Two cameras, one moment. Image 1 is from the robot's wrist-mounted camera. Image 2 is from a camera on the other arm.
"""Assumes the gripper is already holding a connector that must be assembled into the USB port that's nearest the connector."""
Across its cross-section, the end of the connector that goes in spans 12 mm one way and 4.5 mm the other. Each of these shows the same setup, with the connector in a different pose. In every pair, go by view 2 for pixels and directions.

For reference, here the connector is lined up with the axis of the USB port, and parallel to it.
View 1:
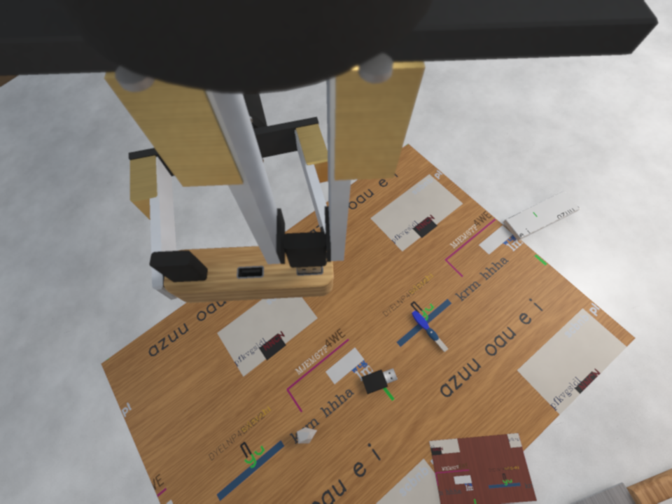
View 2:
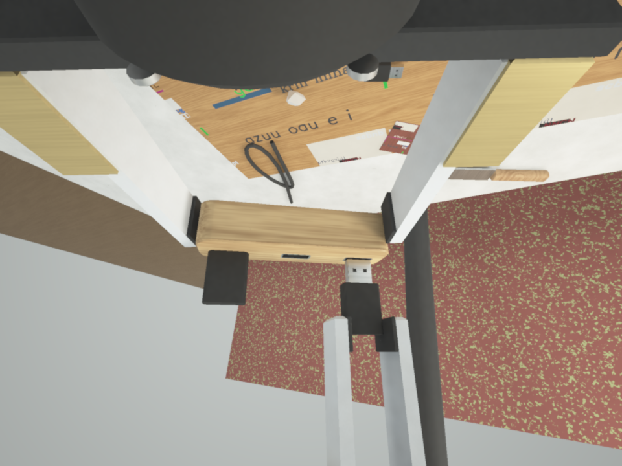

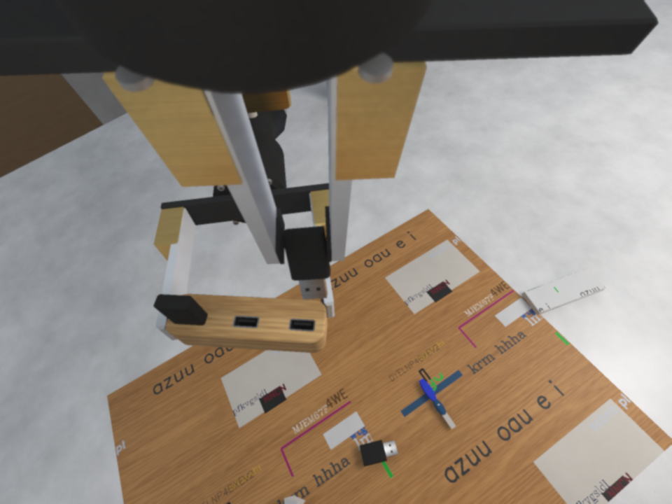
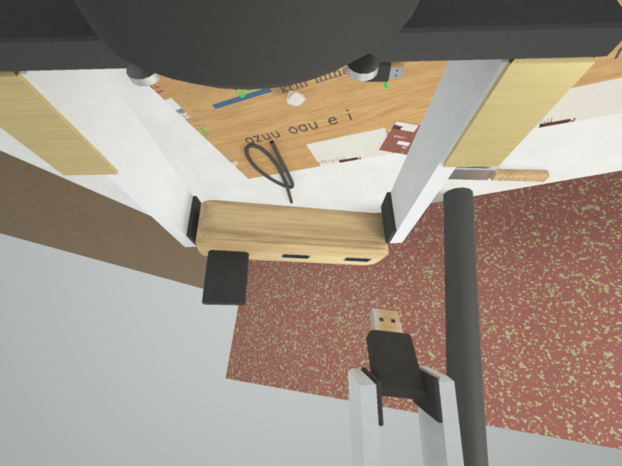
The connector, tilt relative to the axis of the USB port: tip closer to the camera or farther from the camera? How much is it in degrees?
29 deg farther
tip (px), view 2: (383, 312)
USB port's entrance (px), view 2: (357, 259)
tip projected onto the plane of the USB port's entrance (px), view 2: (377, 257)
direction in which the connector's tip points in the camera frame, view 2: [0.03, -0.63, 0.78]

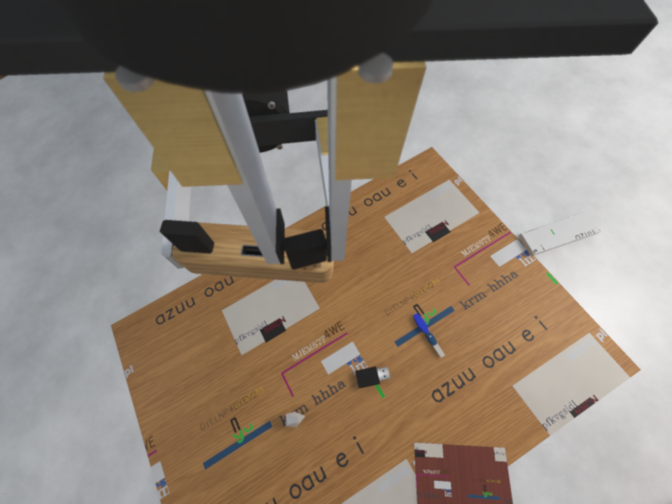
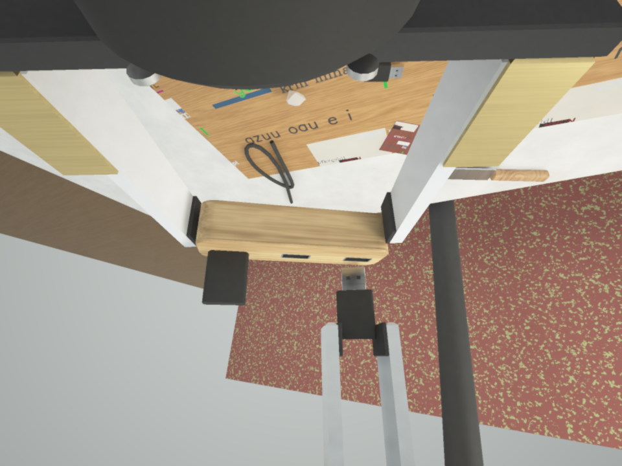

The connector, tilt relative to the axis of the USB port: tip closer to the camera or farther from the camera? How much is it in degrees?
2 deg closer
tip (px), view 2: (352, 267)
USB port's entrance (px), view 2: (357, 259)
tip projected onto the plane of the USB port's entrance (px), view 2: (352, 263)
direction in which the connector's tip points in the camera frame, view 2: [-0.01, -0.94, 0.34]

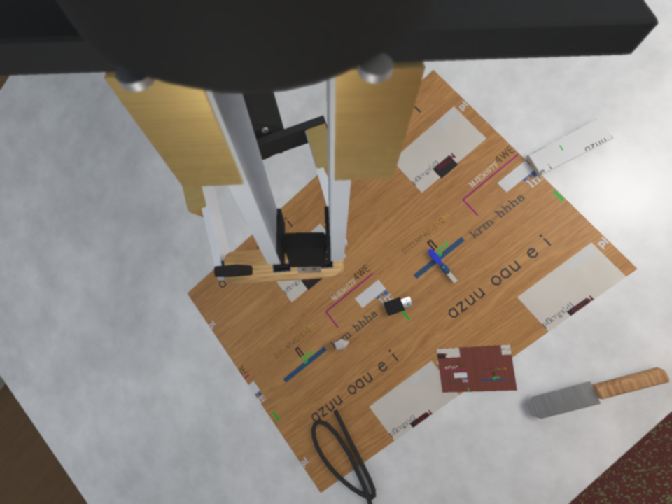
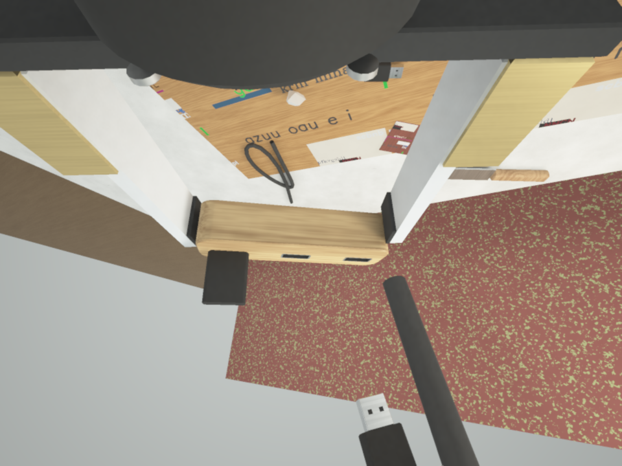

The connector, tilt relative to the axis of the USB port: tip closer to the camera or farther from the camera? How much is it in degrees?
14 deg farther
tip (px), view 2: (369, 396)
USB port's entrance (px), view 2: (357, 259)
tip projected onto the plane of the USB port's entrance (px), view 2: (359, 262)
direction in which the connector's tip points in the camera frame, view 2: [-0.23, -0.76, 0.61]

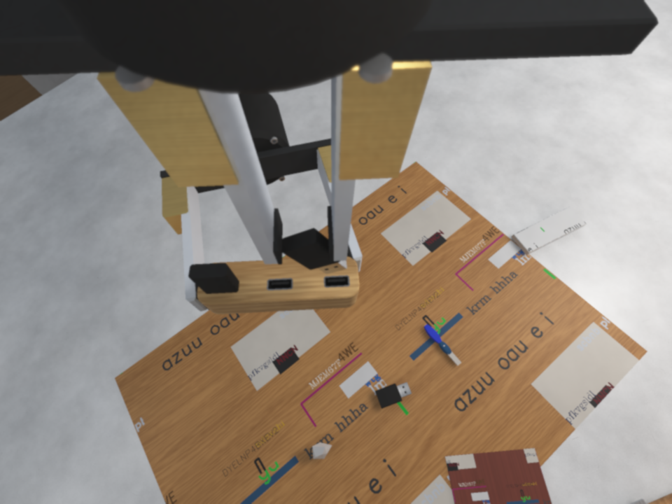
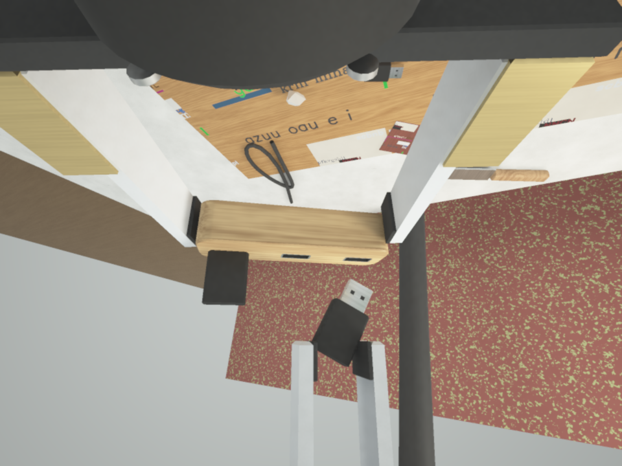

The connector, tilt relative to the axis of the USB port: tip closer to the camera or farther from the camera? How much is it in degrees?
11 deg farther
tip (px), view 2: (360, 285)
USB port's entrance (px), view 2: (357, 259)
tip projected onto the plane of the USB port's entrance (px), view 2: (358, 258)
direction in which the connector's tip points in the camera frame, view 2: [0.46, -0.78, 0.42]
